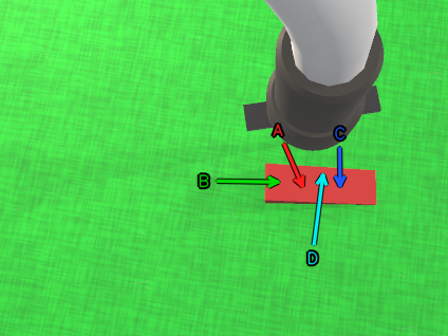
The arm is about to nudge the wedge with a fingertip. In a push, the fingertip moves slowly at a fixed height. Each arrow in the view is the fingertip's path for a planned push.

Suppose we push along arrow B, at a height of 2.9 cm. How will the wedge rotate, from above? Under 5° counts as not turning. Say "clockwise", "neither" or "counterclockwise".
neither
